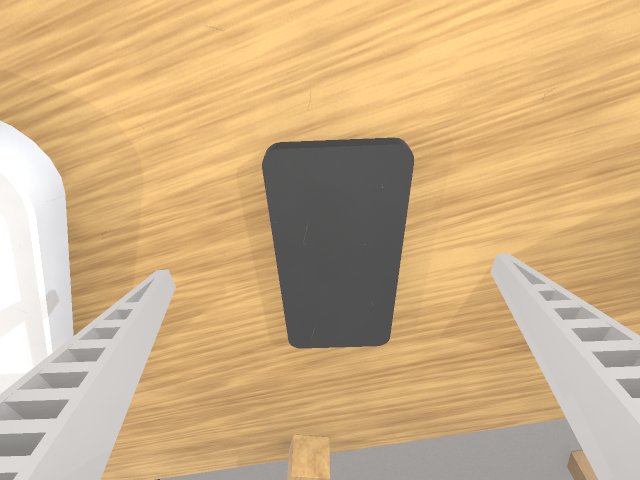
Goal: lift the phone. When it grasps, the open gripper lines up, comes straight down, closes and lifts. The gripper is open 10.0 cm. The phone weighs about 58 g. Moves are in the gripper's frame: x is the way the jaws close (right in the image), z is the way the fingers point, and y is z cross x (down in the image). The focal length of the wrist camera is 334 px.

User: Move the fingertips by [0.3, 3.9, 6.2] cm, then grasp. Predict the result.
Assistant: It's held firmly, and lifts cleanly.

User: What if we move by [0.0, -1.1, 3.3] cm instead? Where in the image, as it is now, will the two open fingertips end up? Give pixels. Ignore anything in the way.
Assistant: [193, 196] and [463, 181]

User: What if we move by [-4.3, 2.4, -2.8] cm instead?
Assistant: [20, 410] and [360, 398]

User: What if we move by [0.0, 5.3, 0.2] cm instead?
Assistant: [214, 369] and [458, 360]

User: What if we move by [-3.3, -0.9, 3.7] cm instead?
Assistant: [115, 201] and [371, 188]

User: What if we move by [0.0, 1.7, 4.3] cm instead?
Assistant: [217, 240] and [442, 229]

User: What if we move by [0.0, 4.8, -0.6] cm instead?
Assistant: [206, 380] and [467, 370]

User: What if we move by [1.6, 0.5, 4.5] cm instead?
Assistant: [247, 213] and [483, 200]
